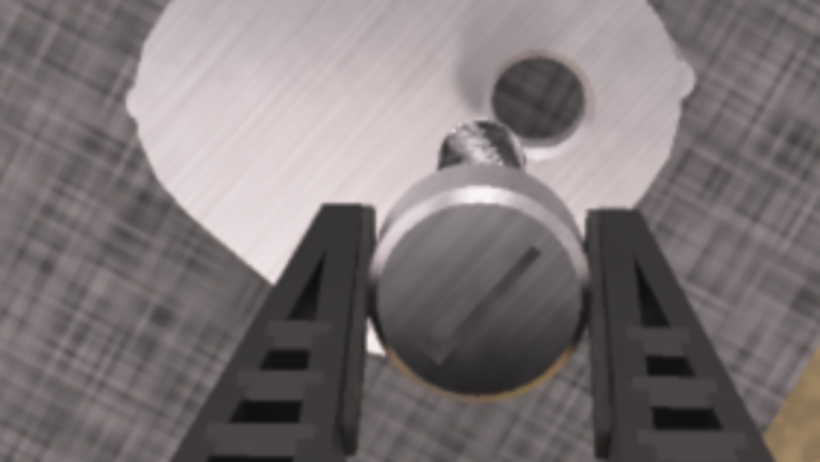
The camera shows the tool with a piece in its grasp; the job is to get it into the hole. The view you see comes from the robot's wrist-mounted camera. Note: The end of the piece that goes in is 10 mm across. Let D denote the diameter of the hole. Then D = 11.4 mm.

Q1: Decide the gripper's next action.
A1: Move the piece 6.7 mm right and 4.0 mm up in the image. Then push it straight in.
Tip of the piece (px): [481, 159]
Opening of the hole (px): [538, 105]
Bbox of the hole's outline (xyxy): [491, 58, 586, 151]
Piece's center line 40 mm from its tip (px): [479, 287]
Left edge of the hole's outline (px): [491, 105]
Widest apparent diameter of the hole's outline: 95 px
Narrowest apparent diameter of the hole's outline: 92 px
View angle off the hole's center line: 14 deg
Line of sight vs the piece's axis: 16 deg

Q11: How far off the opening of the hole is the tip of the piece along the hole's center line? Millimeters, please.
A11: Unclear when looking along the axis: probably 1 to 19 mm. A side view would settle it.
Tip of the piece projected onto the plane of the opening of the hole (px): [482, 137]
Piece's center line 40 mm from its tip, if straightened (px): [478, 288]
